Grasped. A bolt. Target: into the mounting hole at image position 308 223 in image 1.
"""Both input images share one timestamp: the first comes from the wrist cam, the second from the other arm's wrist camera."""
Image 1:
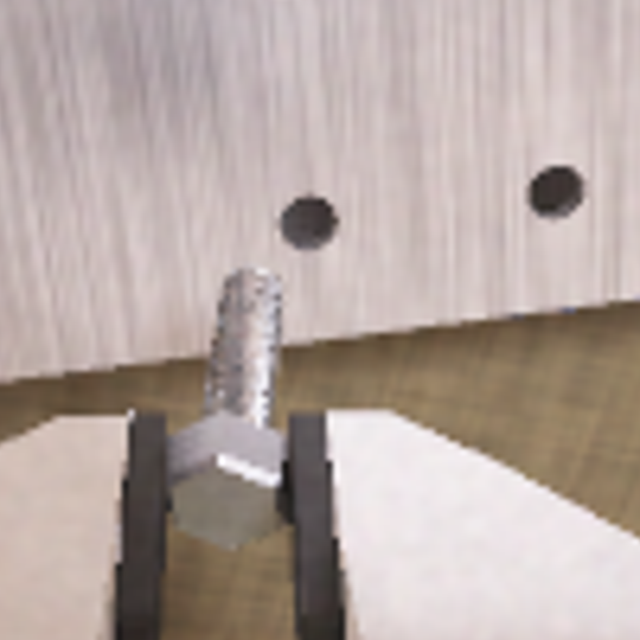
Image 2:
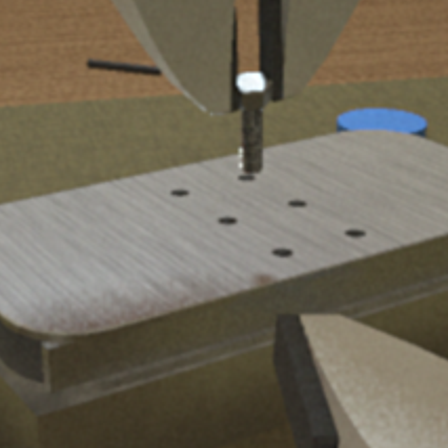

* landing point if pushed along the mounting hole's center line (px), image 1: [229, 187]
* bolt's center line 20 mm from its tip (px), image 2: [251, 94]
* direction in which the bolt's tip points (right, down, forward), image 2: [0.10, 0.73, 0.68]
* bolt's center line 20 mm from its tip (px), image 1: [228, 476]
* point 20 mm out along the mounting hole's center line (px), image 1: [341, 324]
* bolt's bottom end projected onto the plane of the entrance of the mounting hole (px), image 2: [249, 252]
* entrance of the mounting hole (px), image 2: [282, 252]
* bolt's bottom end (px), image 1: [253, 290]
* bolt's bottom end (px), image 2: [252, 168]
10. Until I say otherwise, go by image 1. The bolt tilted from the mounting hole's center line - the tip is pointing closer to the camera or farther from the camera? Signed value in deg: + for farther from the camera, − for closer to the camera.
-10
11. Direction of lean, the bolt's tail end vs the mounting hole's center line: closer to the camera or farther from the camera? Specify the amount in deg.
farther, 10°
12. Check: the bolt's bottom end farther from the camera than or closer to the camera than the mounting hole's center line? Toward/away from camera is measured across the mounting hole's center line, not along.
closer
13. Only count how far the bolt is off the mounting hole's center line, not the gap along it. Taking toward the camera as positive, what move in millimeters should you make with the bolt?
-5.3 mm
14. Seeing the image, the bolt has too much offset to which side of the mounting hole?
The left
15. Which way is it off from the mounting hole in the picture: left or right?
Left
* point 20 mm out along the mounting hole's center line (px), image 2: [286, 173]
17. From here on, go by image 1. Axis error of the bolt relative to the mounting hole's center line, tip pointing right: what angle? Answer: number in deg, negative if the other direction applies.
13
